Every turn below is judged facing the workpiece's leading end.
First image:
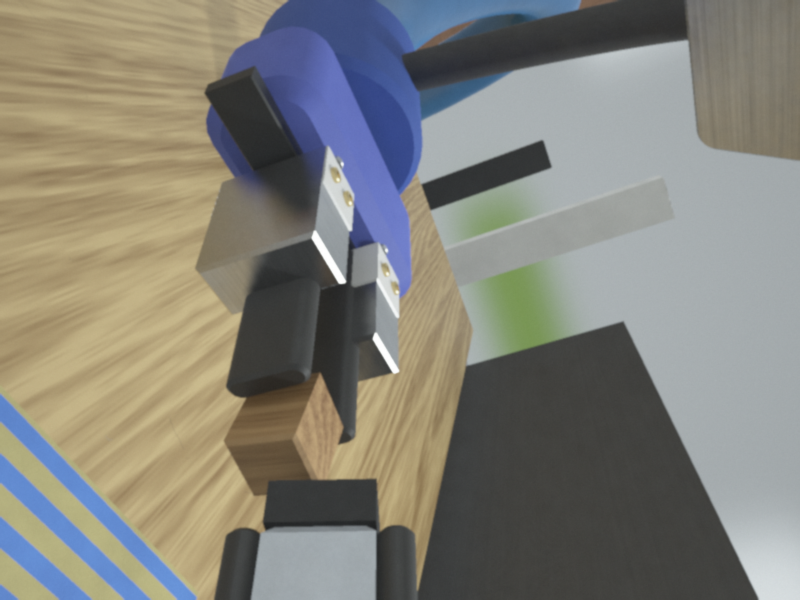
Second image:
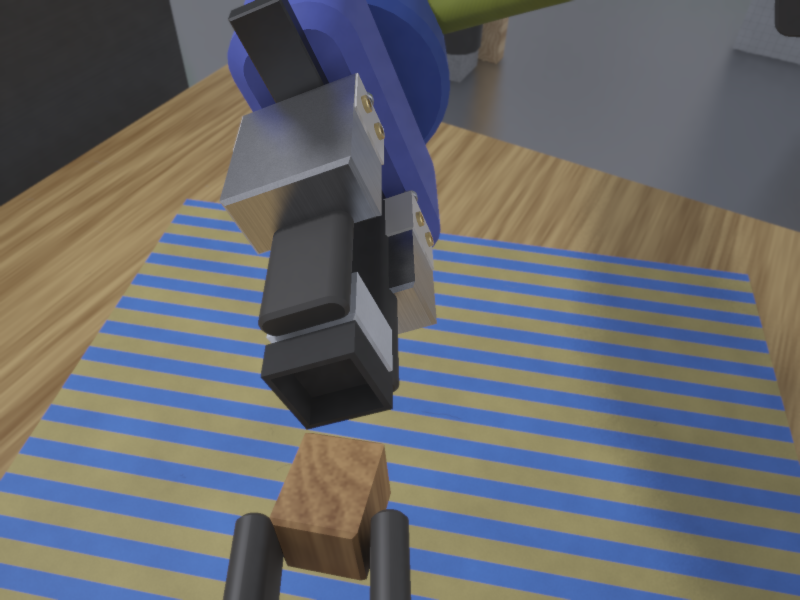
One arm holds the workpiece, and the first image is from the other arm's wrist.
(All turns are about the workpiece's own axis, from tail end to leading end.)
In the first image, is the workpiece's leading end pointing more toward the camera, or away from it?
toward

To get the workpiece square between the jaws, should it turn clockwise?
no
